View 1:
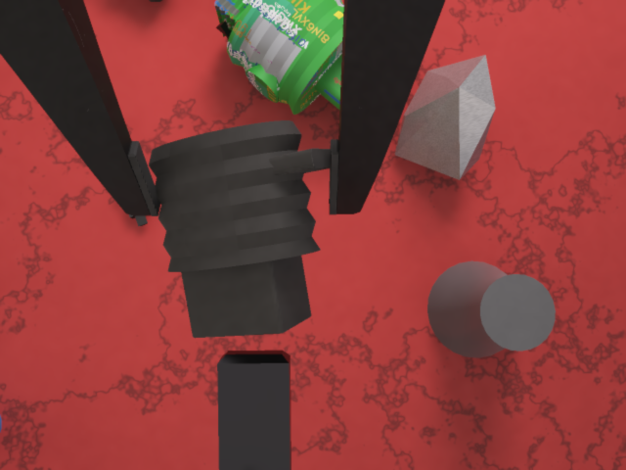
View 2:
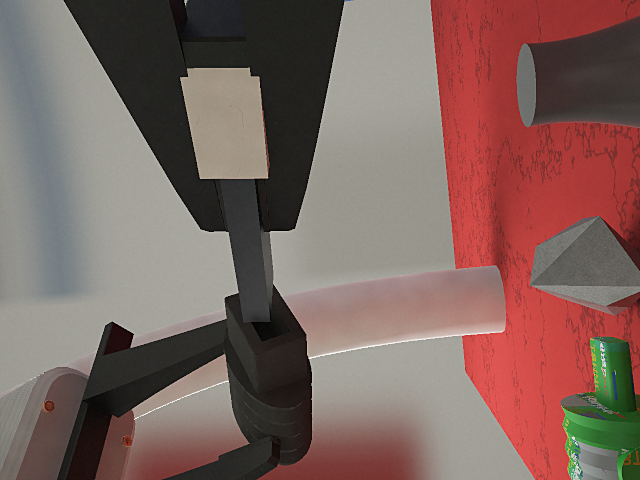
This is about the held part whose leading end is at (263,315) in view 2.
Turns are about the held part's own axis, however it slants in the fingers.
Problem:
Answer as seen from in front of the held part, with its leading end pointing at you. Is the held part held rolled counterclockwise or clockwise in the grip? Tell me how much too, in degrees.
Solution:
Counterclockwise, 26 degrees
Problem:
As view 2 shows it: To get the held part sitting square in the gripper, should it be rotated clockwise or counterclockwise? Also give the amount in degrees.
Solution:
Clockwise, 26 degrees
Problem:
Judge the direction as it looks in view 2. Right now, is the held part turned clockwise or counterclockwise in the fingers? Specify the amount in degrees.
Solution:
Counterclockwise, 26 degrees
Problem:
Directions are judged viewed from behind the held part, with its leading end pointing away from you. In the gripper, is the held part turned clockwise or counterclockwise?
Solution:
Clockwise
